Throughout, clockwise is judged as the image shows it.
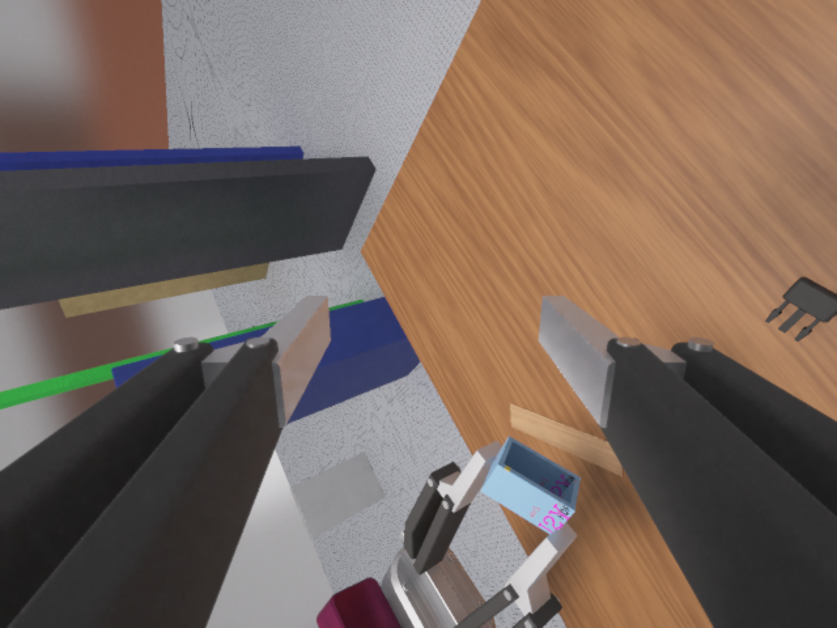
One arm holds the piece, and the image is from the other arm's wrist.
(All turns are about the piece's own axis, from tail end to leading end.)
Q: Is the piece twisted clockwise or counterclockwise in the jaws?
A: Counterclockwise

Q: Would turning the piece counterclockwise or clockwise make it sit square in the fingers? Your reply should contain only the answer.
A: Clockwise
